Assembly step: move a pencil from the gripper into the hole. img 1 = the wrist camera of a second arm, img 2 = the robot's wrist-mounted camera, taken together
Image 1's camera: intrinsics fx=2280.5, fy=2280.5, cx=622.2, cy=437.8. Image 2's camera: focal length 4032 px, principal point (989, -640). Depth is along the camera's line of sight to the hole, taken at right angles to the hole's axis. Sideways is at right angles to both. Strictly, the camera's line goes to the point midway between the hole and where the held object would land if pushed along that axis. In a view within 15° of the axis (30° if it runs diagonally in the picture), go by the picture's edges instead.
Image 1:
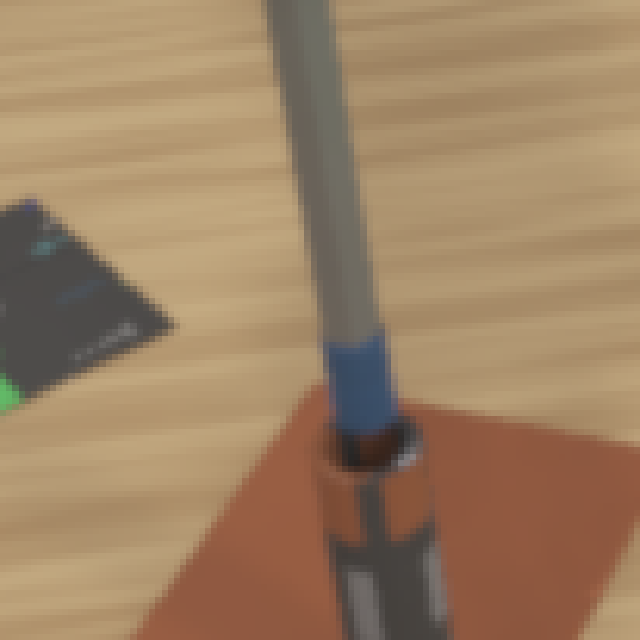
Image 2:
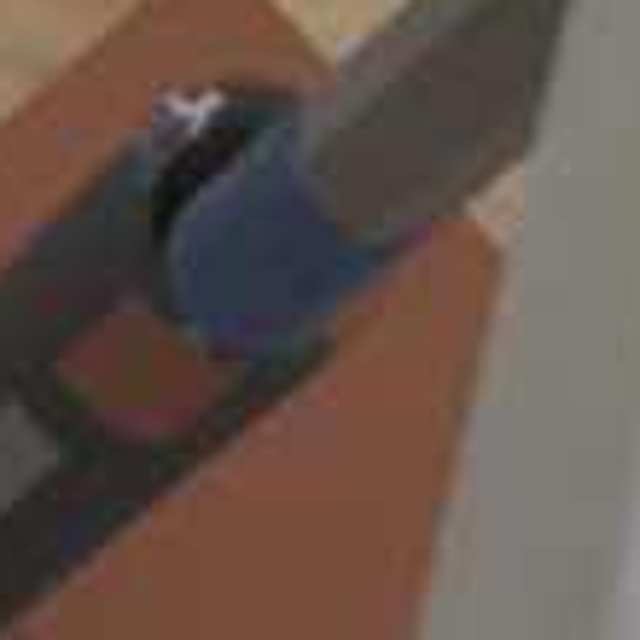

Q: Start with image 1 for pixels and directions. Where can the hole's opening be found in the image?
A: (365, 444)
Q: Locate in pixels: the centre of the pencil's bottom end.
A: (366, 417)
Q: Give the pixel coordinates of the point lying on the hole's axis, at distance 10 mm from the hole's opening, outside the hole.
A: (355, 381)
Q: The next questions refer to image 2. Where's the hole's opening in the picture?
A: (260, 222)
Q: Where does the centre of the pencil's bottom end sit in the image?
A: (241, 278)
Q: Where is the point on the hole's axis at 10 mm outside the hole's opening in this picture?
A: (348, 141)
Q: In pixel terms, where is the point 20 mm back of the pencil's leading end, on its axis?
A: (428, 112)
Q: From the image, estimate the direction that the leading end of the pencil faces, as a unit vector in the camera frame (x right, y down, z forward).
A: [-0.52, 0.51, 0.68]
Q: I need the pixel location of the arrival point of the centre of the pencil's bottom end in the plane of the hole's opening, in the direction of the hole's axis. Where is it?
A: (231, 288)
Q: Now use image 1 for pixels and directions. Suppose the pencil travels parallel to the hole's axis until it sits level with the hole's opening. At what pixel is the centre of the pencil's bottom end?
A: (367, 425)
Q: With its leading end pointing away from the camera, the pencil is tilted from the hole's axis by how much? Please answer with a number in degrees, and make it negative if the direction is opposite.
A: 0.0
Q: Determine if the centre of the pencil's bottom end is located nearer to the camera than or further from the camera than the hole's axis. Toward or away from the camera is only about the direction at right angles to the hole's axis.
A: further
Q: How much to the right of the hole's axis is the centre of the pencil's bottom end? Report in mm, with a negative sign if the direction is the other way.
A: 1
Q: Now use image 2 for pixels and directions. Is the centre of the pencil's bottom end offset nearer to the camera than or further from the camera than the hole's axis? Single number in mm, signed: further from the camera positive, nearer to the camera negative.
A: -3
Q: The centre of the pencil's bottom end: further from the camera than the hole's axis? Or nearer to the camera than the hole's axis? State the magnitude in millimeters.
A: 3 mm nearer
